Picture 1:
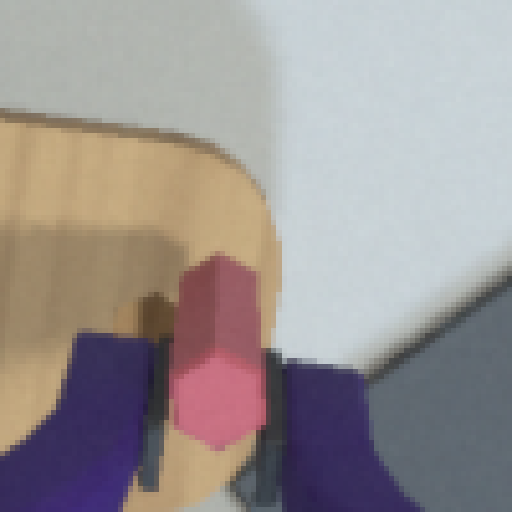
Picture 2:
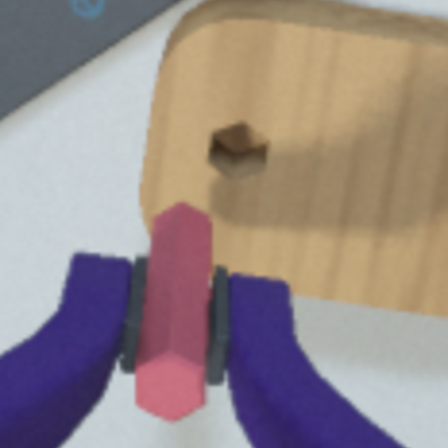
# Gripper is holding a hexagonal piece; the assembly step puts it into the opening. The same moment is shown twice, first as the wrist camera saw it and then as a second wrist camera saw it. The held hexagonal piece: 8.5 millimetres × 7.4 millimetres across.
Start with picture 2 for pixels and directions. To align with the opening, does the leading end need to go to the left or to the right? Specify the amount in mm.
Right, 5.9 mm
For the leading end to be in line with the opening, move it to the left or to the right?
Right
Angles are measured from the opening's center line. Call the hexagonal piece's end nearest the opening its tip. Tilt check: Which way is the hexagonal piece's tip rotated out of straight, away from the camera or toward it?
The tip is rotated 2° away from the camera.
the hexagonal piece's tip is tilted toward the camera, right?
no
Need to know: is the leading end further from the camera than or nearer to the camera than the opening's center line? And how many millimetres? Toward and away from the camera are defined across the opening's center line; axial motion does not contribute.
Further, 6.9 mm
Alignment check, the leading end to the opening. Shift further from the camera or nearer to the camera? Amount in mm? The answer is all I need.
Nearer, 6.9 mm
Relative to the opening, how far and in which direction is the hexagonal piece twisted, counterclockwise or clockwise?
It's twisted 10° counterclockwise.
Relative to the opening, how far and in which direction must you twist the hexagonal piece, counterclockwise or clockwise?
Twist it 10° clockwise.
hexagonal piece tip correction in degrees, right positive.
2
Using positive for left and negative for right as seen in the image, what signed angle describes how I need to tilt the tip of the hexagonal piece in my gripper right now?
-2°
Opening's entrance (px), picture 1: [151, 334]
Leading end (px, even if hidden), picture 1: [220, 293]
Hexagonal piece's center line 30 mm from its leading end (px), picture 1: [218, 372]
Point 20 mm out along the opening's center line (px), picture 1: [151, 380]
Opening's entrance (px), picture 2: [238, 152]
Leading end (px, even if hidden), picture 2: [183, 229]
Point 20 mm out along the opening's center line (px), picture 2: [232, 219]
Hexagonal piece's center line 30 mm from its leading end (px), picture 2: [173, 347]
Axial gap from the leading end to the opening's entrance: 10.5 mm
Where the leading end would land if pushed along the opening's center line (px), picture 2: [188, 193]
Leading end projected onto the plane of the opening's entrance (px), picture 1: [216, 274]
